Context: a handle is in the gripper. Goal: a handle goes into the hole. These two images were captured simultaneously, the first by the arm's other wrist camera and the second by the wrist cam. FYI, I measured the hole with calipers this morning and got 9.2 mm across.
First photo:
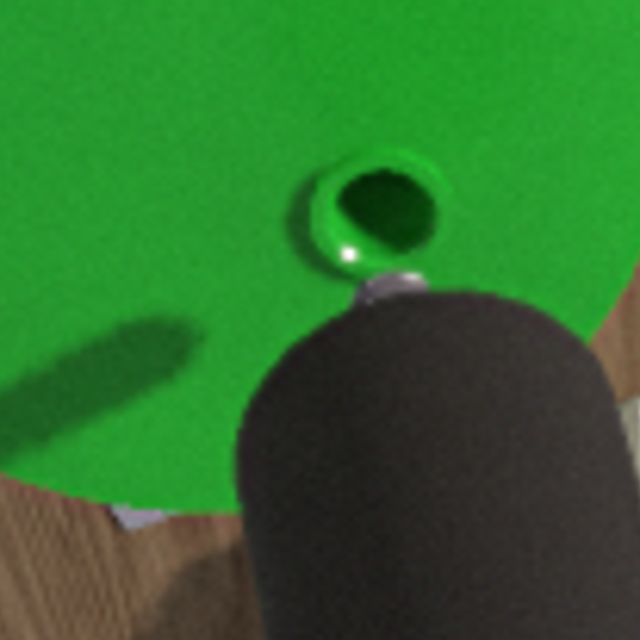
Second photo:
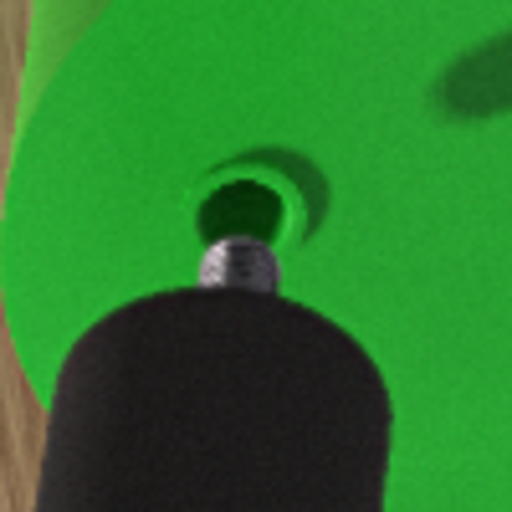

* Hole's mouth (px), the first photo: x=381, y=219
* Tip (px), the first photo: x=391, y=308
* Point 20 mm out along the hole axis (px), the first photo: x=385, y=350
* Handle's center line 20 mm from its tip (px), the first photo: x=423, y=440
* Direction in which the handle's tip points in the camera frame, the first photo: [-0.12, -0.63, 0.77]
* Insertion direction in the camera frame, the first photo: [-0.02, -0.68, 0.73]
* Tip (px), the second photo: x=241, y=268
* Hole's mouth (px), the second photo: x=243, y=221
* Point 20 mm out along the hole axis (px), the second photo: x=249, y=334
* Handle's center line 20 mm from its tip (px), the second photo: x=222, y=403
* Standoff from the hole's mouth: 11.5 mm
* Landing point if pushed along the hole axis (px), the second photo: x=238, y=205
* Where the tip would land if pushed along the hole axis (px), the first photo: x=389, y=236

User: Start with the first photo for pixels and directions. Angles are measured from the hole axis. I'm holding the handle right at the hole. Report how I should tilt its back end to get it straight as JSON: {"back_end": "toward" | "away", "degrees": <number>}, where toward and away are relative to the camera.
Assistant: {"back_end": "away", "degrees": 3.6}

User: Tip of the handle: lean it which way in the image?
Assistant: Right

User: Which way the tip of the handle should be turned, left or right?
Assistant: It should be turned to the right.

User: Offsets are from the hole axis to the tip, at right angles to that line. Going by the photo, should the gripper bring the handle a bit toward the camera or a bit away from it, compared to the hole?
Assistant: A bit toward the camera, 1.8 mm.

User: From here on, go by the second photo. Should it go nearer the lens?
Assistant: No
